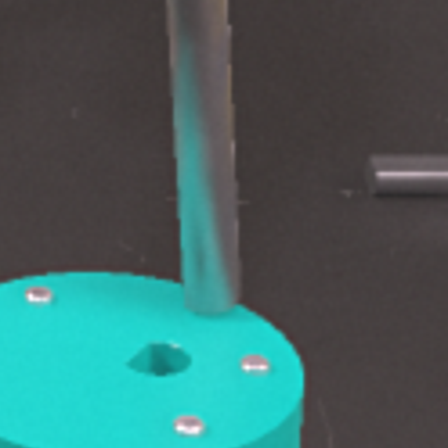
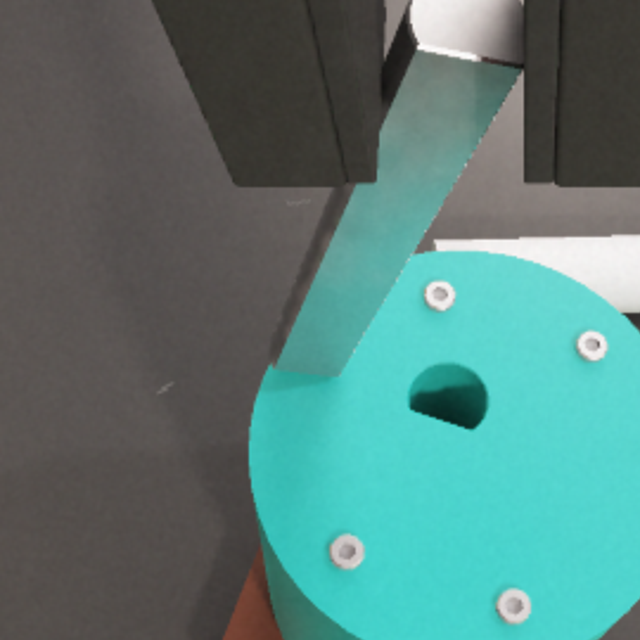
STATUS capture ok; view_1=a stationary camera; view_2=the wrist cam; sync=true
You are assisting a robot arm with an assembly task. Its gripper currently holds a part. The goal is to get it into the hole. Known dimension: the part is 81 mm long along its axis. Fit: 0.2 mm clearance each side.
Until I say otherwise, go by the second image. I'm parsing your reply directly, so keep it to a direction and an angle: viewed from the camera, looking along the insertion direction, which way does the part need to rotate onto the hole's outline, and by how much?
clockwise 16°
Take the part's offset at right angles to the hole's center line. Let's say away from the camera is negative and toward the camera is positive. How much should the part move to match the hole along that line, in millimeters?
+4 mm
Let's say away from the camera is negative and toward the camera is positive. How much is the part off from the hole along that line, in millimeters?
-4 mm
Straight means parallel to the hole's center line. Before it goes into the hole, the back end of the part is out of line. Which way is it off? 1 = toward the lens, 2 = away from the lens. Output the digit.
1
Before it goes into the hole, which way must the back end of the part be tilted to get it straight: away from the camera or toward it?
The back end must be tilted 3° away from the camera.
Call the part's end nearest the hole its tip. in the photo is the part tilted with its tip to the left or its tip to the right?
left
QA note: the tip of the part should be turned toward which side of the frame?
Right
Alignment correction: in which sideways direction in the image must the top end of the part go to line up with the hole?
Left
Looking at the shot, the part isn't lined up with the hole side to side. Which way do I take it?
Right
